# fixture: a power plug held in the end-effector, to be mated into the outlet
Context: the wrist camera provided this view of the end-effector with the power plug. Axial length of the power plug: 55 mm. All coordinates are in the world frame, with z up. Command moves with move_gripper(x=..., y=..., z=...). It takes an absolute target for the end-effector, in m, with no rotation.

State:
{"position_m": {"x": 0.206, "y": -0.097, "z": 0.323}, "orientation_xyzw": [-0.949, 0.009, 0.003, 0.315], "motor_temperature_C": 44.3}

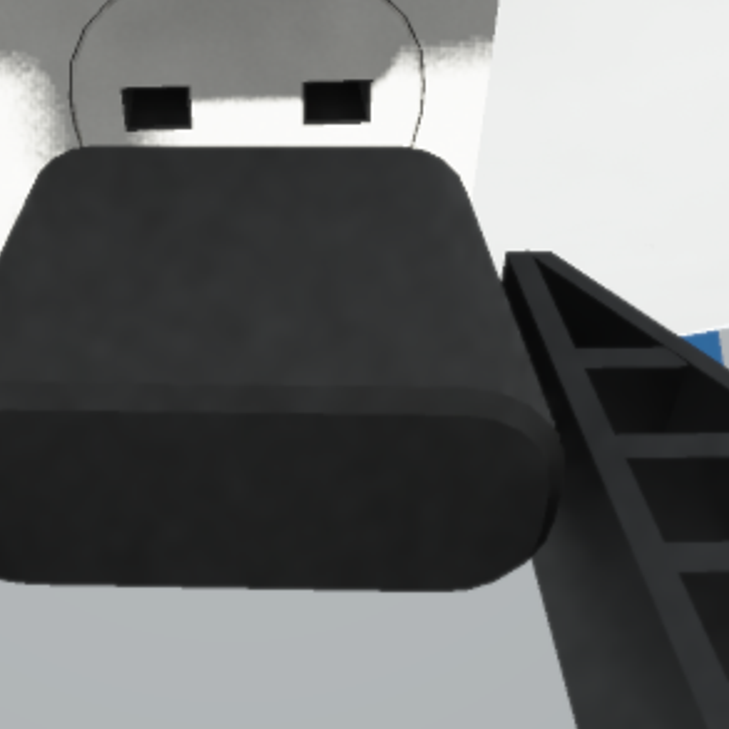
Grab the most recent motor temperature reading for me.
44.3 C
